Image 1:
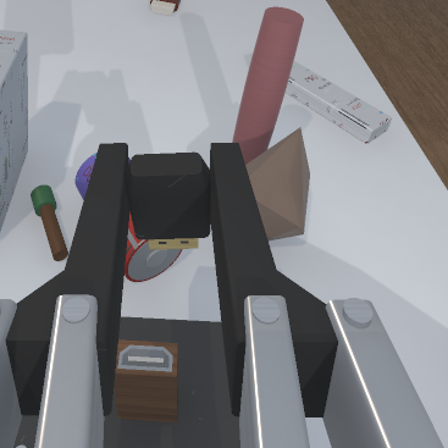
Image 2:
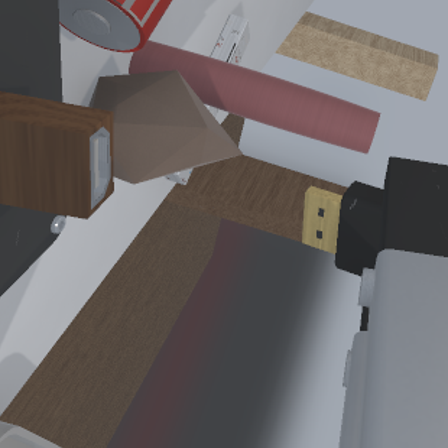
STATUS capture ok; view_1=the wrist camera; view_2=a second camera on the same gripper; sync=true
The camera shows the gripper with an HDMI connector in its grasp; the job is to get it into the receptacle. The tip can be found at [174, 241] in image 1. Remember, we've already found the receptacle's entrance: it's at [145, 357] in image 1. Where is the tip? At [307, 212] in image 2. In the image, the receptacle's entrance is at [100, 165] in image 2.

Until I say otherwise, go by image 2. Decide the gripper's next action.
Swing the HDMI connector's tail end 7° toward the top of the picture and 13° to the far side, pivoting on its tip. Turn it 3° clockwise, as seen from its tail end. Shift the HDMI connector 2.0 mm toward the top of the picture and 12.5 mm to the near side. Then slide it straight in.
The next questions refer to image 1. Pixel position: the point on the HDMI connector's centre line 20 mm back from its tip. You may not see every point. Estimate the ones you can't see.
[170, 206]
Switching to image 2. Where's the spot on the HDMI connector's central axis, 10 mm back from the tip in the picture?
[348, 225]
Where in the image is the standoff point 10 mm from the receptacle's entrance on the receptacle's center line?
[148, 173]
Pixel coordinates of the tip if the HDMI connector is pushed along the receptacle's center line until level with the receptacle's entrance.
[122, 178]
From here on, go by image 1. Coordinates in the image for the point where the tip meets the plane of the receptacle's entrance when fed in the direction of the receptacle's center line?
[175, 331]
